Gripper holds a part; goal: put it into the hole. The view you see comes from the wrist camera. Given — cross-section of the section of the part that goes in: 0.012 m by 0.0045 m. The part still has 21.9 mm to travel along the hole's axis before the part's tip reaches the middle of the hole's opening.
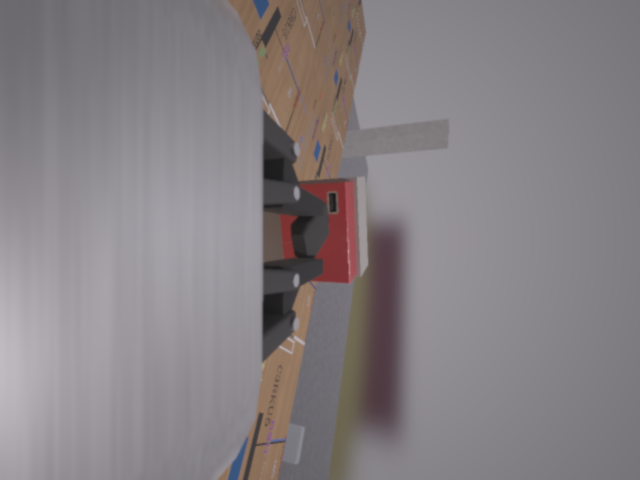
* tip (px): (324, 212)
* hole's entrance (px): (332, 202)
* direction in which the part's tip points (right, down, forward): [0.28, -0.43, 0.86]
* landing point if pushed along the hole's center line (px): (335, 208)
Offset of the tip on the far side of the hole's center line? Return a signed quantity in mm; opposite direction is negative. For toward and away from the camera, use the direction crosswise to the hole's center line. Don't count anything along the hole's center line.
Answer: -0.4
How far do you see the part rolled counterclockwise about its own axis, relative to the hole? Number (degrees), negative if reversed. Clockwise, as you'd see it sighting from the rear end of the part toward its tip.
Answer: 0
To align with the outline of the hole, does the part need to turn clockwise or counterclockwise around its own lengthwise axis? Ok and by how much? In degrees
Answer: 0 degrees
